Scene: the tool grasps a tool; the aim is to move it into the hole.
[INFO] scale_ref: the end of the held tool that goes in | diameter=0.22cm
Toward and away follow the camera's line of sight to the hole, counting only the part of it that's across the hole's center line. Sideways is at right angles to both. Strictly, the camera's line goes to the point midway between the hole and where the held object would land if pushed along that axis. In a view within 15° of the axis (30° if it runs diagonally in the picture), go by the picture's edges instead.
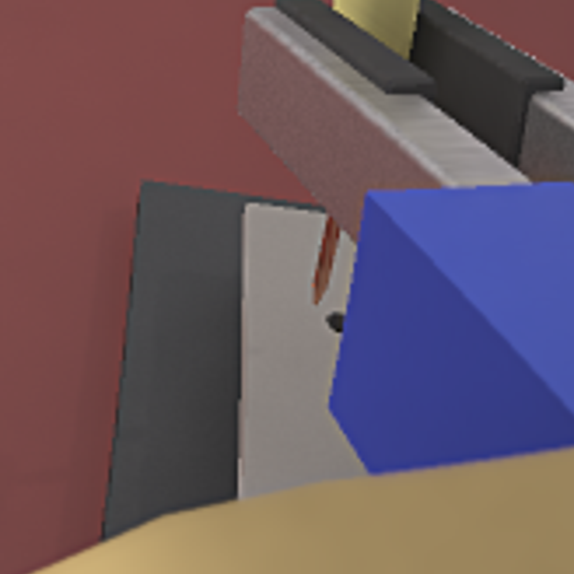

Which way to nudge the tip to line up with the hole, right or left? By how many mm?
4.1 mm right

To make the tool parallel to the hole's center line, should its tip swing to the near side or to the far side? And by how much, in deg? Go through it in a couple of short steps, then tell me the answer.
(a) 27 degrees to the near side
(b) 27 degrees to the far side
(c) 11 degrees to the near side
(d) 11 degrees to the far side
If it were straight, the tool would be seen about 45° from end-on
It's seen about 56° from end-on
Its top leans 56 - 45 = 11° to the far side, so its tip points to the near side
=> d

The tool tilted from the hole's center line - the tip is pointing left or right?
Right

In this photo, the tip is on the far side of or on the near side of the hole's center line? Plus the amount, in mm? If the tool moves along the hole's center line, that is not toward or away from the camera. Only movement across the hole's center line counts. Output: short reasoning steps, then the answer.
Tip at (315, 305), hole at (340, 321)
Gap along the axis ≈ 6.2 mm
Pushed straight in, it lands at (303, 335)
Its miss has a component of 26.3 px to the near side
Scale that way ≈ 5.17 px/mm
Offset = 26.3 / 5.17 = 5.1 mm
=> 5.1 mm to the near side
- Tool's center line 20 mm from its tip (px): (343, 176)
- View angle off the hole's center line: 45 degrees
